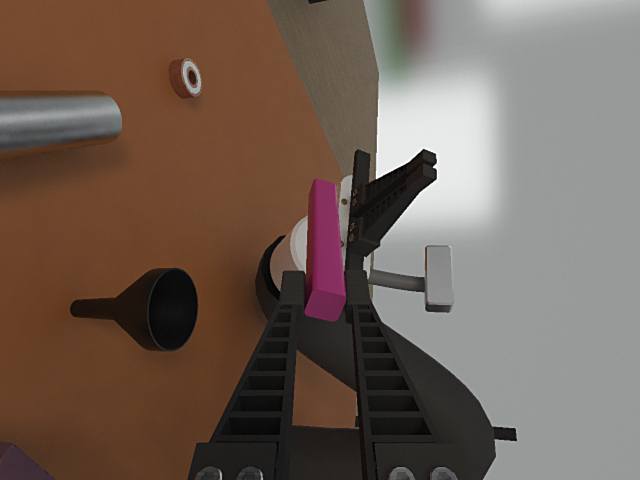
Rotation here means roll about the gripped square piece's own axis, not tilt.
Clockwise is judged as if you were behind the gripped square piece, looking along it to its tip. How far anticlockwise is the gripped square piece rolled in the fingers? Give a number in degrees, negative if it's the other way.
-18

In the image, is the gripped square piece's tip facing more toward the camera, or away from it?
Away

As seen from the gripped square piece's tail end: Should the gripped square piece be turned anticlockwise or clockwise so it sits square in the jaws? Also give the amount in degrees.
Anticlockwise, 18°

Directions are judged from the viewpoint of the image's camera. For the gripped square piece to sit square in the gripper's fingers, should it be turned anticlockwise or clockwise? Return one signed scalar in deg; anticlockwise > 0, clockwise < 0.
18

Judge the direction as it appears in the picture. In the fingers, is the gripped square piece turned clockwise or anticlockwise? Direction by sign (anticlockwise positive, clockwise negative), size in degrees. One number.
-18
